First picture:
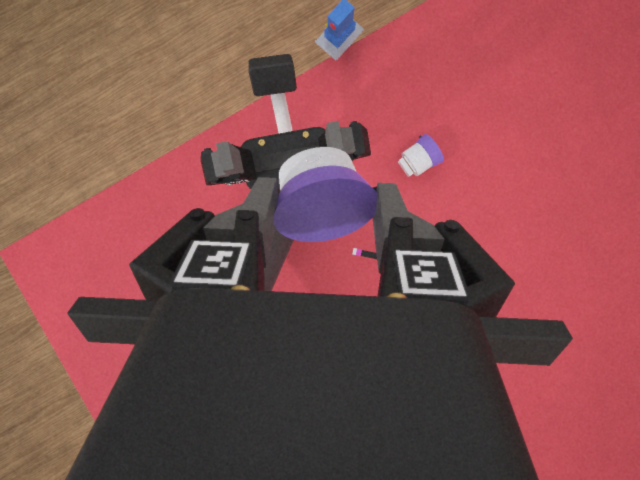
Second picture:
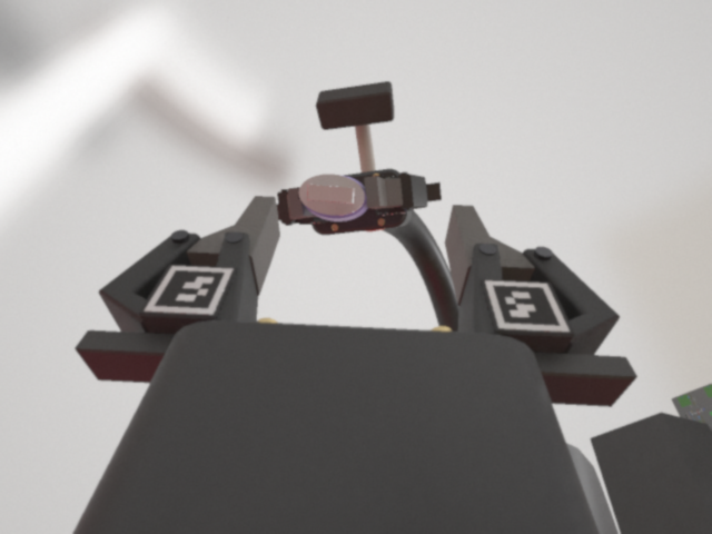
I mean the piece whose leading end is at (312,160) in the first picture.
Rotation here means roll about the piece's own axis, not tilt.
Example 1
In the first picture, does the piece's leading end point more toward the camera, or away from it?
Away
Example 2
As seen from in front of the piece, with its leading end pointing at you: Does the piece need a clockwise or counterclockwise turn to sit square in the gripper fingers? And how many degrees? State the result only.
12° counterclockwise
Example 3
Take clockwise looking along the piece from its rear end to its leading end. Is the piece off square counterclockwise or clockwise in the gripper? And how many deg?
12° counterclockwise
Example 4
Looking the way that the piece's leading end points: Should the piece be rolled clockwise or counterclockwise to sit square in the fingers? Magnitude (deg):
12° clockwise
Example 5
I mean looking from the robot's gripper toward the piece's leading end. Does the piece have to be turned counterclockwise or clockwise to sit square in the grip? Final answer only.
Clockwise
